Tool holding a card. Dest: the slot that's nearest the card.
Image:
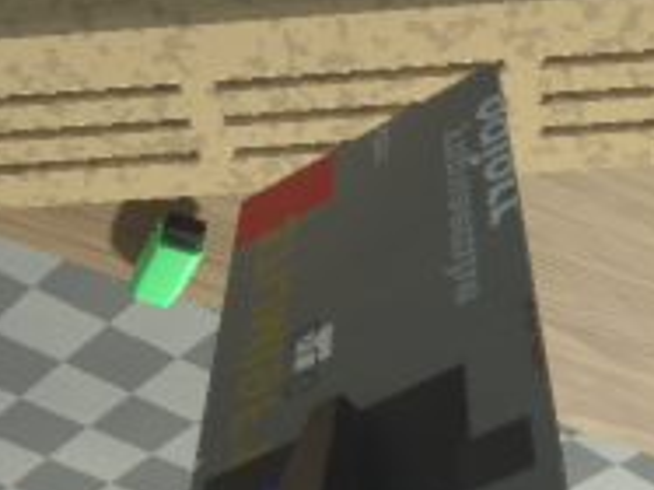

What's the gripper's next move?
Tilt the card's back end 6° away from the camera, pivoting on its tip. Twist it 29° clockwise, as seen from its back end. Move the card 0.09 cm left and 0.16 cm away from the camera. Then guide it straight in.
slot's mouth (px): [359, 76]
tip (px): [364, 134]
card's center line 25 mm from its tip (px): [361, 229]
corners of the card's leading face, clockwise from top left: [247, 197], [488, 63], [490, 67], [250, 200]
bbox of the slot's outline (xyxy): [218, 62, 500, 89]
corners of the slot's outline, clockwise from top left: [218, 82], [500, 62], [500, 69], [219, 89]
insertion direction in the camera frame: [-0.02, -0.65, 0.76]
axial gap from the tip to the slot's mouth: 1.83 cm
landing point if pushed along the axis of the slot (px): [364, 69]
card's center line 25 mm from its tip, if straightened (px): [363, 242]
